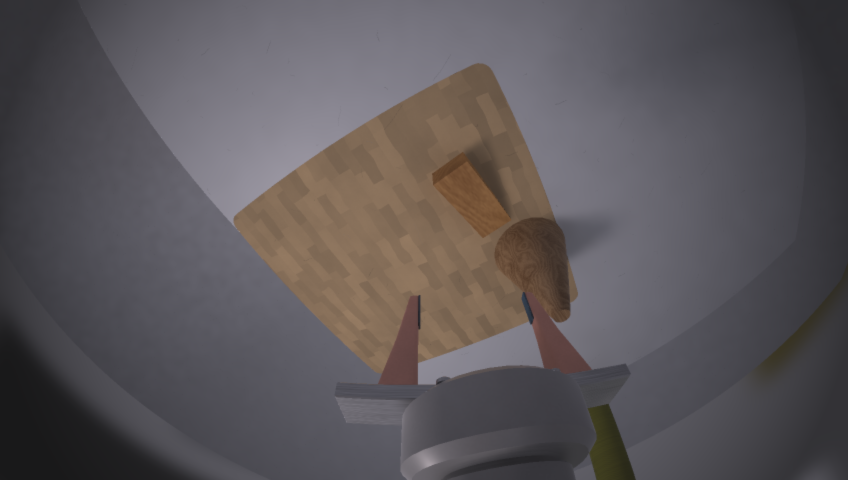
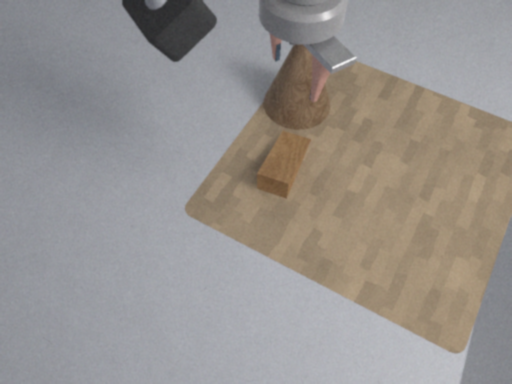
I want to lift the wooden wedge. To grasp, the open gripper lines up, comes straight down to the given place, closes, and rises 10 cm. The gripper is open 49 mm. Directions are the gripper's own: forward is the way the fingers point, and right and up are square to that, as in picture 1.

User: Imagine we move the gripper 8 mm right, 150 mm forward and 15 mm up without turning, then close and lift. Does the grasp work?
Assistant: No.

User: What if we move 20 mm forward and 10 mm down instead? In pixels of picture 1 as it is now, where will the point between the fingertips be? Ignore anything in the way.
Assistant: (465, 286)

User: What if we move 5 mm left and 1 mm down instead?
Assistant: (461, 299)
